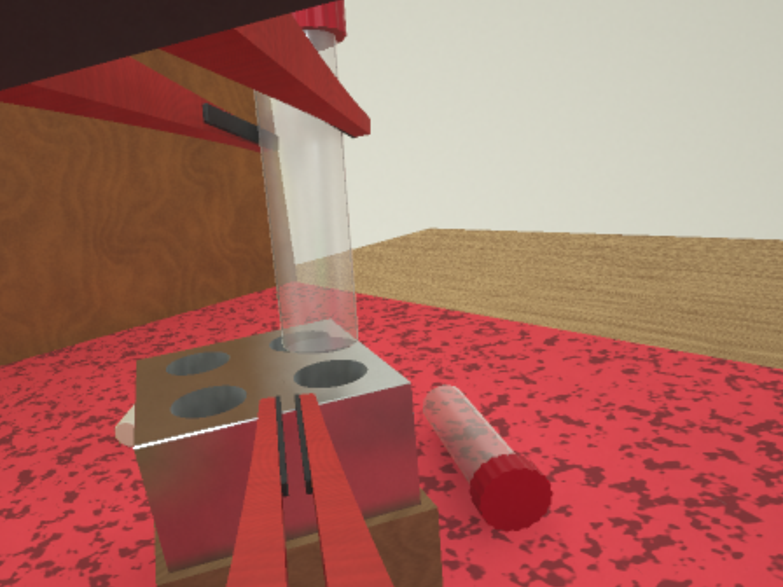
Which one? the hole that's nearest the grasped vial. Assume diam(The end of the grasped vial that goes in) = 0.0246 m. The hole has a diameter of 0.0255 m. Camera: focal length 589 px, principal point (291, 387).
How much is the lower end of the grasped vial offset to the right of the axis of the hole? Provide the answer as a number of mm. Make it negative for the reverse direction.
-2
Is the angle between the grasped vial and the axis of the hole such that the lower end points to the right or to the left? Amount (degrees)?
left, 2°
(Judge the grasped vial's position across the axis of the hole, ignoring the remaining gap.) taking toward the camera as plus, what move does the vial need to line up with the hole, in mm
-6 mm
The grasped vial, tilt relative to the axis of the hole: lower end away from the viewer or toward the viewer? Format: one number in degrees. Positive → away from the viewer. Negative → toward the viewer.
-5
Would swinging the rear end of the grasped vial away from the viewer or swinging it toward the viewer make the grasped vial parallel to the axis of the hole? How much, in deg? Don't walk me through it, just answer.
toward, 5°
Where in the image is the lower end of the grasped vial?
(320, 345)
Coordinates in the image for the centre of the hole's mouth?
(330, 373)
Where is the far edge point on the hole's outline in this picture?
(328, 360)
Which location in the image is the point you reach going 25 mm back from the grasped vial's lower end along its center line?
(313, 267)
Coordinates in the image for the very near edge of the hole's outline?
(332, 387)
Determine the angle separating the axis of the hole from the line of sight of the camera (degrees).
69°
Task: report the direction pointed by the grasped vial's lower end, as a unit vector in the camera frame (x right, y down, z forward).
[0.11, 0.95, 0.29]
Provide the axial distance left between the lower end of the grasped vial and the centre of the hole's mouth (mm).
12 mm
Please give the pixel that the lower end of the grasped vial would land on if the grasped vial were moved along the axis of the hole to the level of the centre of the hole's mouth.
(325, 380)
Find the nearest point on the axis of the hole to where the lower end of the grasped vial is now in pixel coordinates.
(325, 339)
